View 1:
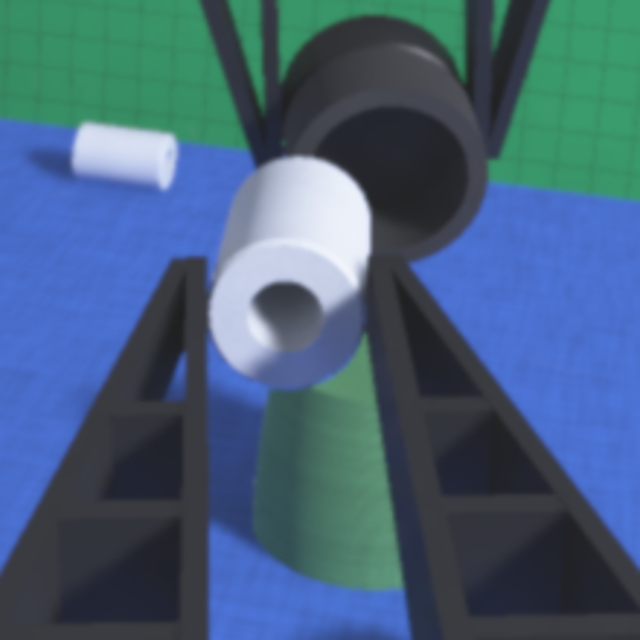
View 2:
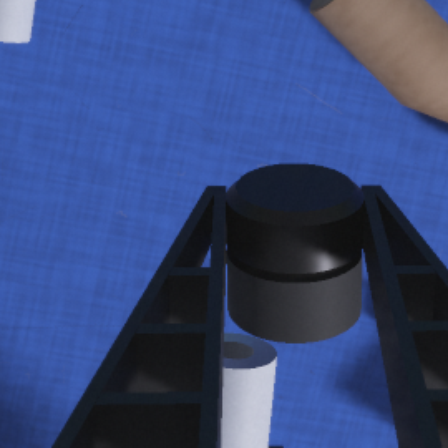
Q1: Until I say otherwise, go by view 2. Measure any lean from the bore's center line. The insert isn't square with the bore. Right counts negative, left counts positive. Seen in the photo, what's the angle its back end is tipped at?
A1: 6°
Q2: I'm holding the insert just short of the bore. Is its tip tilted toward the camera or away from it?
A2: Away from the camera.
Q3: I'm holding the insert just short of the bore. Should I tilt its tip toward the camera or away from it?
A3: Toward the camera.
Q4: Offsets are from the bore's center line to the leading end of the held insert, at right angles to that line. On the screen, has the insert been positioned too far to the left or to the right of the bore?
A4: It has been positioned too far to the left.
